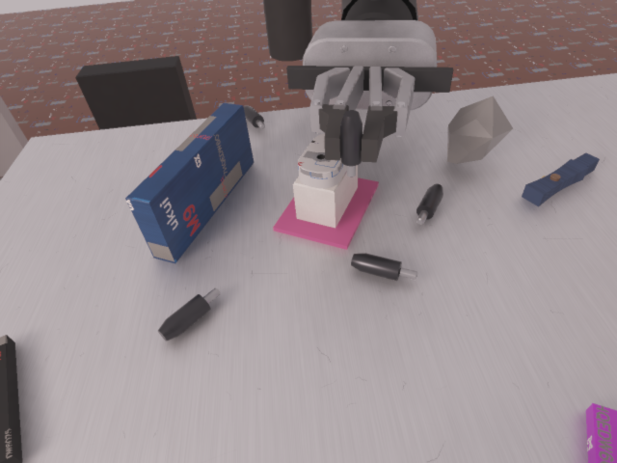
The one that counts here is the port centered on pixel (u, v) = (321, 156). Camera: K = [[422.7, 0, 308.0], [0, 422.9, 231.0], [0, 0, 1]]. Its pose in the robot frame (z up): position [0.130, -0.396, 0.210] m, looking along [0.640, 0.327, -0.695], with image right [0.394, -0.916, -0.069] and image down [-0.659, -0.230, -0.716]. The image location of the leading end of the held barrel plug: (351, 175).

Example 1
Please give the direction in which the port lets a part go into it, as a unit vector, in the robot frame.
[0.00, 0.00, -1.00]

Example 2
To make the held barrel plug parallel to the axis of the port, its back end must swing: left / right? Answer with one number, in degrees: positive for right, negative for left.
0

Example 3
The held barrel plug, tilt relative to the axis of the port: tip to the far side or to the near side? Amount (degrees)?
1° to the near side

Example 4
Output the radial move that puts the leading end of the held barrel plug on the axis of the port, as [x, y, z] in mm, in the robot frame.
[17.5, 27.2, 0.0]

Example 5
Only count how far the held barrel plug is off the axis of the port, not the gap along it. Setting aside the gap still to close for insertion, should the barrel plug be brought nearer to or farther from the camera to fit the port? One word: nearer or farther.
farther

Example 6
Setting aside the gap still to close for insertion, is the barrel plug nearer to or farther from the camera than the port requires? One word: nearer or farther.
nearer

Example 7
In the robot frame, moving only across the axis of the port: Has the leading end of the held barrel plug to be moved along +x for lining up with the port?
Yes

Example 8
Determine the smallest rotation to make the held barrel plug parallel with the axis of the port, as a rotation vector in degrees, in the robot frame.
[0, -1, 0]

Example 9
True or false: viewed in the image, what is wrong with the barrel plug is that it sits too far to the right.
True

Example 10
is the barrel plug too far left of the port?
no
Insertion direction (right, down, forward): [0.07, 0.72, 0.70]
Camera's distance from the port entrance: 28.5 cm
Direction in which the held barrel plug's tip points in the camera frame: [0.07, 0.73, 0.68]

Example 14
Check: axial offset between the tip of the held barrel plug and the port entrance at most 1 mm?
No
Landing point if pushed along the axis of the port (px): (351, 180)
